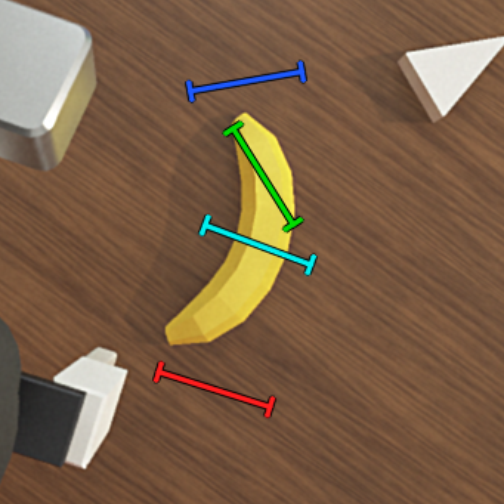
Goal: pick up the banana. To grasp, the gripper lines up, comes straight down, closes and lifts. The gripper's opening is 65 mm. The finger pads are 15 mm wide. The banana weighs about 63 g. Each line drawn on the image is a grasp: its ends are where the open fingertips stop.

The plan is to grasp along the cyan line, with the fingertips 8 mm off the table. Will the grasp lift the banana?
Yes
